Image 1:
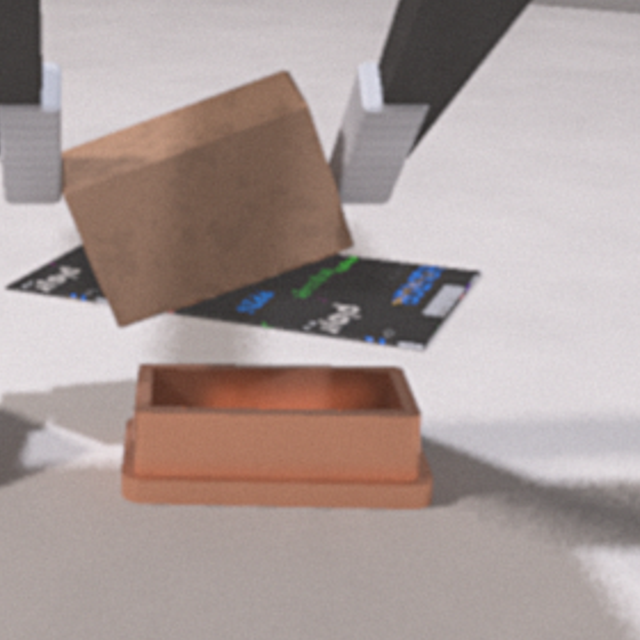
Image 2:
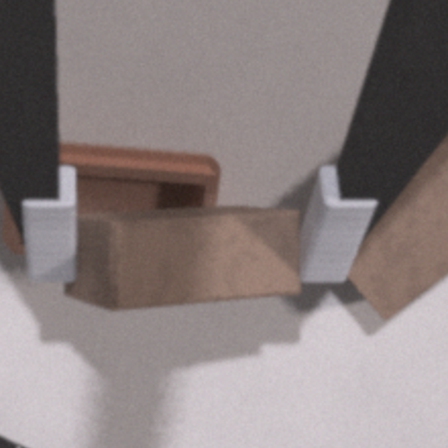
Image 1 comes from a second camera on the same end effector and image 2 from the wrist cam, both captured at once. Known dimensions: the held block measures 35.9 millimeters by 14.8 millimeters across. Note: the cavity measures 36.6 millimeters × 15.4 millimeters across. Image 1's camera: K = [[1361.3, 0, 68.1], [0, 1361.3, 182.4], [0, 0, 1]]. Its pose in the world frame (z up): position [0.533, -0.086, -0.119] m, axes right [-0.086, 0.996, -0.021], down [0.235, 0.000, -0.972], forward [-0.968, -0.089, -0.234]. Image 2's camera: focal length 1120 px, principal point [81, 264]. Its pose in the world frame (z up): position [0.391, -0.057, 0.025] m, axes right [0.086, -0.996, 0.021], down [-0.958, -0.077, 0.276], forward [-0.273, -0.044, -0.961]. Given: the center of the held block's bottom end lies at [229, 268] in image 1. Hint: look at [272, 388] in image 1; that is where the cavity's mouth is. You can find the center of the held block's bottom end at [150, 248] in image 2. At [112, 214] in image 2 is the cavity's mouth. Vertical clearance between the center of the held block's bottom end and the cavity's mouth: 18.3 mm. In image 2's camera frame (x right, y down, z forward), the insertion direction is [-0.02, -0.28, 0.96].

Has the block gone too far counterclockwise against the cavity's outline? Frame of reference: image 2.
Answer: Yes
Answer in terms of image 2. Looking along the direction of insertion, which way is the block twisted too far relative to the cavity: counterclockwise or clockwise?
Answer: counterclockwise
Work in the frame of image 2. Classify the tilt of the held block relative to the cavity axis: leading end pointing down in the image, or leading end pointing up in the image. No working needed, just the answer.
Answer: Down
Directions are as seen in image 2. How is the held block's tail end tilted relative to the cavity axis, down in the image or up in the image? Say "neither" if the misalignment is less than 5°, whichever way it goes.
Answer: Up
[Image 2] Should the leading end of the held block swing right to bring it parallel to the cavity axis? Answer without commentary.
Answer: Yes
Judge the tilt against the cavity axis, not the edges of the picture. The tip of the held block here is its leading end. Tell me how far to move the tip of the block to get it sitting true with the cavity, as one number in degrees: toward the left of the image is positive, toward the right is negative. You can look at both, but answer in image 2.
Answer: -20°
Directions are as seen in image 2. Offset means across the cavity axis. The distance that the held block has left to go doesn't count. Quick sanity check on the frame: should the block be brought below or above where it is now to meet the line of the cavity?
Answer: Above
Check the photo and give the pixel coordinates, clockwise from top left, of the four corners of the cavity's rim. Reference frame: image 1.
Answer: [152, 368], [389, 371], [404, 410], [149, 406]
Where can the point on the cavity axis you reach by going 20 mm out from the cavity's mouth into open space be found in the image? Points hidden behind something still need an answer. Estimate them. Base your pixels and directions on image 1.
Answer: [274, 260]
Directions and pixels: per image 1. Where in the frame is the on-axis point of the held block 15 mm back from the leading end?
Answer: [197, 182]
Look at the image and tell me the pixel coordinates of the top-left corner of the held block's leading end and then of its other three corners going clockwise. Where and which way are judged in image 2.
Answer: [64, 219], [230, 209], [231, 276], [67, 290]
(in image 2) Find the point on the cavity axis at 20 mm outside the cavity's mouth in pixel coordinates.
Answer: [117, 239]
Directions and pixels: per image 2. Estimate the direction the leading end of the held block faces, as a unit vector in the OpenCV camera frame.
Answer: [-0.36, -0.09, 0.93]
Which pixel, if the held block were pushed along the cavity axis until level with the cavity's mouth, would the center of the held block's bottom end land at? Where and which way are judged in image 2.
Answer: [143, 225]
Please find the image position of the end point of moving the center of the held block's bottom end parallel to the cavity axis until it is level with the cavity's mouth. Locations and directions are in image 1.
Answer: [228, 383]
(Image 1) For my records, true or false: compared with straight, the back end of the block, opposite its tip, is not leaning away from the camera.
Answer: True
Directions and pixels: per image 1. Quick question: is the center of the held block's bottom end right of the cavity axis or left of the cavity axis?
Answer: Left
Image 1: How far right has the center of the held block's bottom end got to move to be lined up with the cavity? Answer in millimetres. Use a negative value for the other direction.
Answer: 6.6
